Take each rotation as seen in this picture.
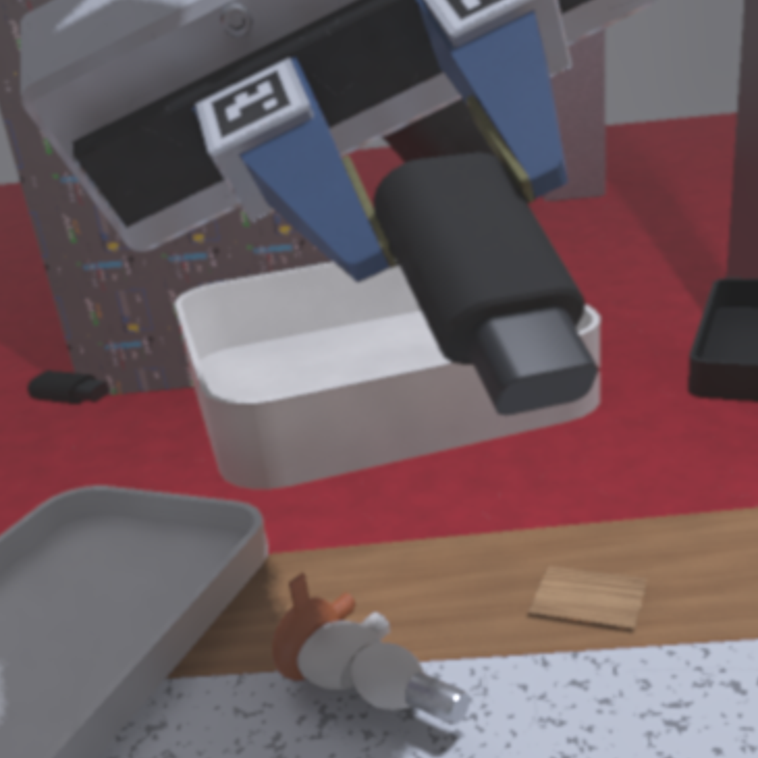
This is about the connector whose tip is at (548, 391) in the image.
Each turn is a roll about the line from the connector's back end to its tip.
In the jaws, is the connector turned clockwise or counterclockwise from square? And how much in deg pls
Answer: 24.5° clockwise
